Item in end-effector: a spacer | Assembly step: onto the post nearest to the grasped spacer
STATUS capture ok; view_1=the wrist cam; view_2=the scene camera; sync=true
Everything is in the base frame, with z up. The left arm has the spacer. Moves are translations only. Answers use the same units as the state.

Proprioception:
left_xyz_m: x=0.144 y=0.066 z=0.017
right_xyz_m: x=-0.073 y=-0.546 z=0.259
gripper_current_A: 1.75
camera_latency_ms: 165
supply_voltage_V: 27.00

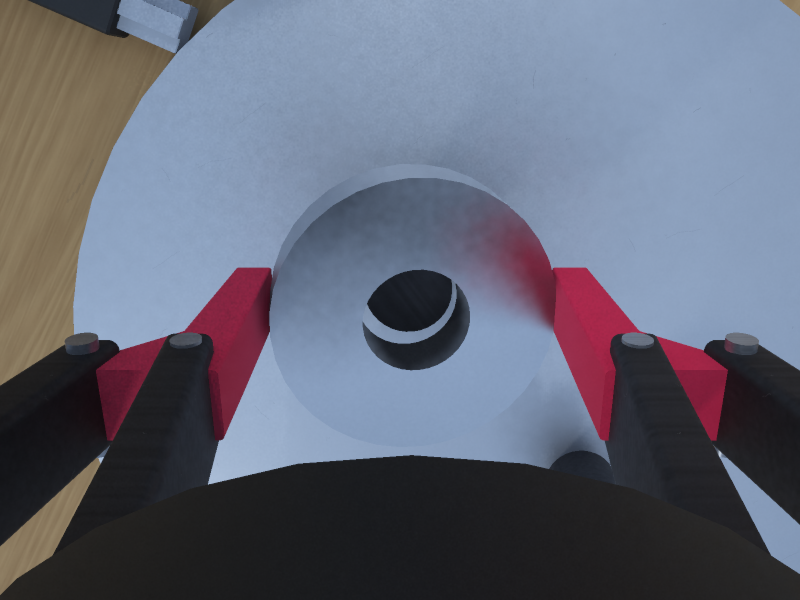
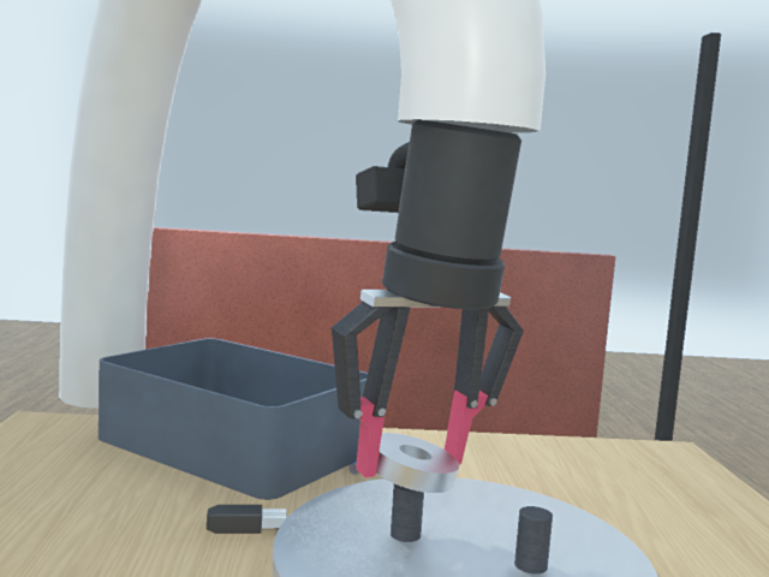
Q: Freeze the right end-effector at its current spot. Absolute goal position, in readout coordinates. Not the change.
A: x=-0.073 y=-0.546 z=0.259
